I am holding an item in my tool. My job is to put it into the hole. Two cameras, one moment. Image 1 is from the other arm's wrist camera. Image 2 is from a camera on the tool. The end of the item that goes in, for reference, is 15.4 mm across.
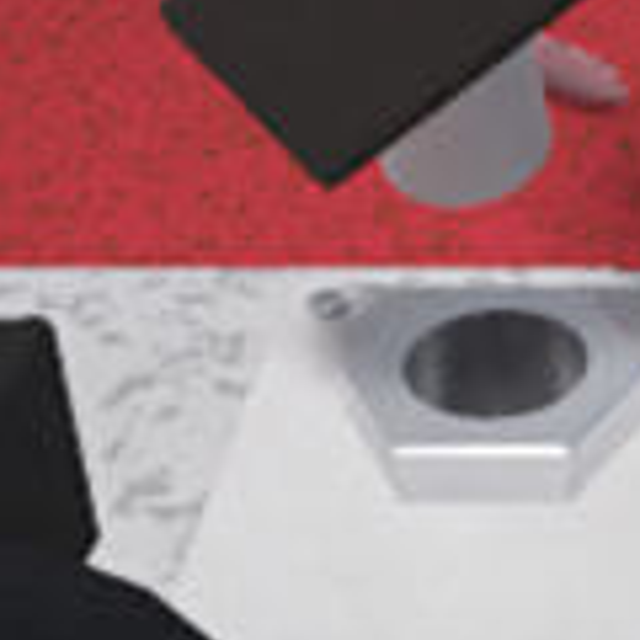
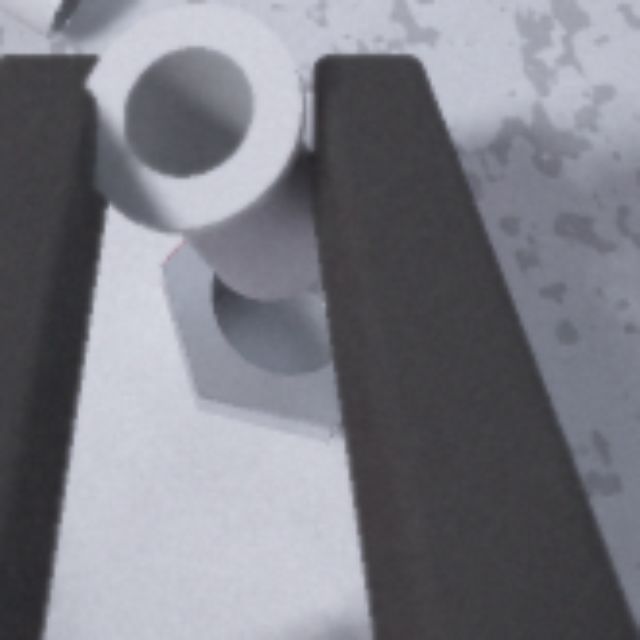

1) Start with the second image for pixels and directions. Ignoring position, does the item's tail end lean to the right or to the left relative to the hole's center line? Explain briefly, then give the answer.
Leading end at (271, 226)
30 mm back along its center line: (198, 124)
If it were straight, that would be at (297, 114)
The difference has a component of 93.3 px to the left
At about 11.06 px/mm, that's 93.3 / 11.06 = 8.4 mm
Its tail end leans asin(8.4 / 30) = 16° that way, so its leading end points to the right
=> Left

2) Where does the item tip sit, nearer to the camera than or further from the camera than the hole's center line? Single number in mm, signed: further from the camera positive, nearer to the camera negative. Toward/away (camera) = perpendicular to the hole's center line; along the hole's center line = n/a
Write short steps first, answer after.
The second image: leading end at (271, 226), hole at (287, 294)
The first image: leading end at (466, 143), hole at (496, 362)
Let g be the gap along the axis, d the offset away from the second image's camera, and s the offset to the right in the second image
s ≈ -3.8 mm
In the second image it looks 5.9 mm out along the axis: 0.29 g + 0.96 d + 0.03 s = 5.9
In the first image it looks 19.8 mm out along the axis: 0.81 g + 0.41 d + 0.43 s = 19.8
Solving: g = 27.5 mm, d = -2.0 mm
=> -2.0

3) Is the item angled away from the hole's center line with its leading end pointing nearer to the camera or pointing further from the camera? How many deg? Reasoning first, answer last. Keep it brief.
Leading end at (271, 226)
30 mm back along its center line: (198, 124)
If it were straight, that would be at (297, 114)
The difference has a component of 33.0 px nearer to the camera
At about 10.45 px/mm, that's 33.0 / 10.45 = 3.2 mm
Its tail end leans asin(3.2 / 30) = 6° that way, so its leading end points further from the camera
=> Further, 6°
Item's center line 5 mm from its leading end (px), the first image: (456, 103)
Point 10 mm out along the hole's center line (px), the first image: (489, 281)
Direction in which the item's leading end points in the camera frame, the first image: [0.05, 0.61, 0.79]
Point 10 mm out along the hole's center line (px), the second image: (294, 269)
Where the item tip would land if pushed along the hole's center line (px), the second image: (253, 301)
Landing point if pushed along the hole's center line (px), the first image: (488, 387)
